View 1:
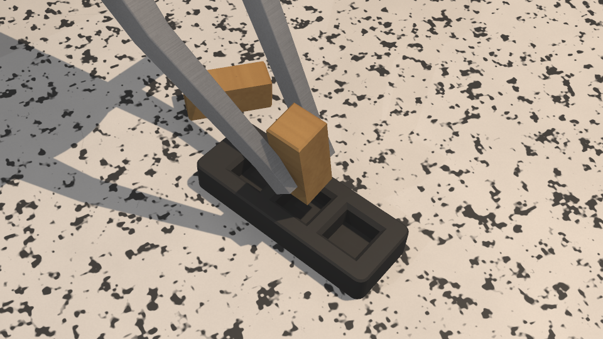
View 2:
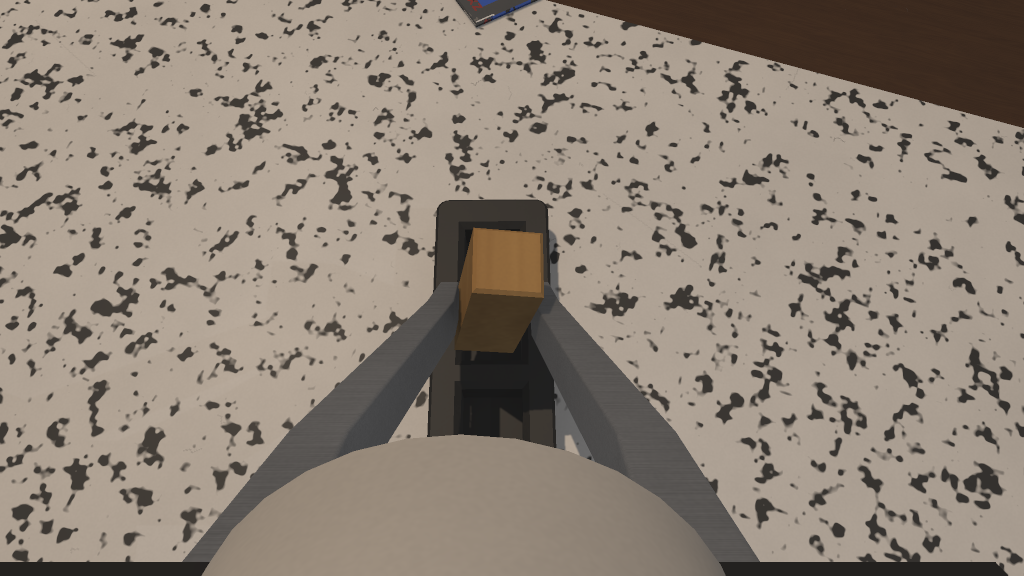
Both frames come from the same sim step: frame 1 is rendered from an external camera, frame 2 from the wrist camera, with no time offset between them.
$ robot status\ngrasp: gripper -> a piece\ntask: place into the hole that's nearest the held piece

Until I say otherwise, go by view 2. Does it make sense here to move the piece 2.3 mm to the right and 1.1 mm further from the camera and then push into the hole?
Not yet. Swing the piece's top 10° to the left, pivoting on its bottom. Then make that move, and push it straight in.
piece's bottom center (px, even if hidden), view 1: [305, 182]
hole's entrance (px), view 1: [303, 197]
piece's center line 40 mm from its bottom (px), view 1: [297, 131]
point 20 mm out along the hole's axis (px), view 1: [305, 170]
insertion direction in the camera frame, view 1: [-0.04, 0.62, 0.78]
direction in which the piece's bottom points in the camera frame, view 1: [0.08, 0.52, 0.85]
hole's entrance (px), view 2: [492, 330]
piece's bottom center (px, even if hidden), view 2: [483, 324]
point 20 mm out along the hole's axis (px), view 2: [490, 304]
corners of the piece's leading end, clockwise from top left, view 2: [458, 298], [509, 302], [509, 350], [457, 347]
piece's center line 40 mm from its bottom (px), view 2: [506, 268]
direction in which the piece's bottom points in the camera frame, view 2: [-0.17, 0.39, 0.90]
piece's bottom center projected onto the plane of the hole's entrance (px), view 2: [484, 334]
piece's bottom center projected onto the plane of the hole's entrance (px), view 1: [304, 193]
